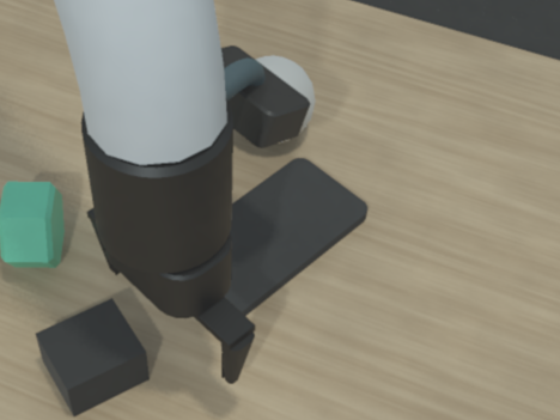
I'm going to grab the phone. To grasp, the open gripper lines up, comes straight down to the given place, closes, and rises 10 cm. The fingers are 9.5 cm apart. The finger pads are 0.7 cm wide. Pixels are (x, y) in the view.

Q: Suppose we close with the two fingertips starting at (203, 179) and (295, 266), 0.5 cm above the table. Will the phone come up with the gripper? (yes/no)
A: no
